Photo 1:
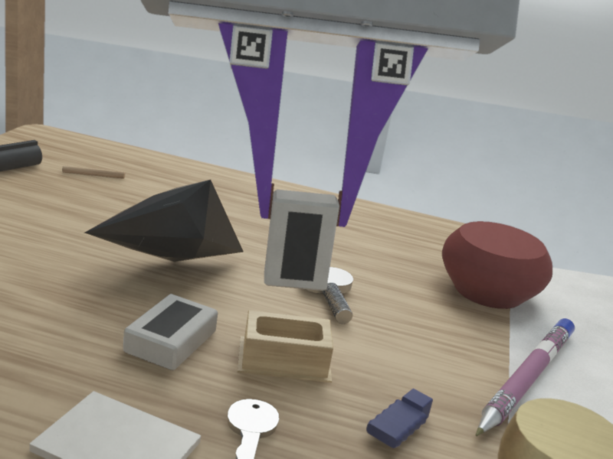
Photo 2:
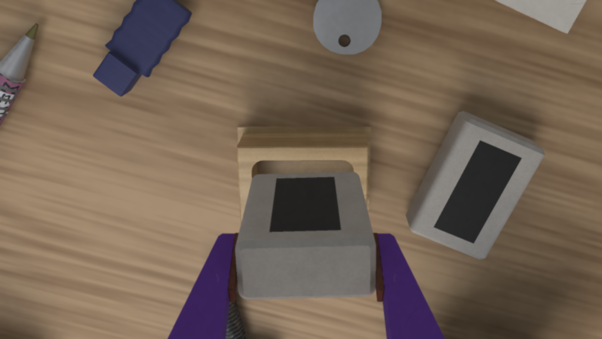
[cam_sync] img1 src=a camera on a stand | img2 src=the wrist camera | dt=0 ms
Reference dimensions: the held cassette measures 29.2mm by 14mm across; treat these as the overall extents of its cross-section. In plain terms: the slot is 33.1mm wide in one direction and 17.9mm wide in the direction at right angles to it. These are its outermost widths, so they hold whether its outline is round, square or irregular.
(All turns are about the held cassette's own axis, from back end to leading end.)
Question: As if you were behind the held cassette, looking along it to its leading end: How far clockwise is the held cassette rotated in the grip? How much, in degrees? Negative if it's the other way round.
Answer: -2
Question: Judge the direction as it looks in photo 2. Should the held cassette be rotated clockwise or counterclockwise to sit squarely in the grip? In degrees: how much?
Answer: 2° clockwise
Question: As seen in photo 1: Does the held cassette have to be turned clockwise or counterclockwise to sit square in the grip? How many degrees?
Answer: 2° clockwise
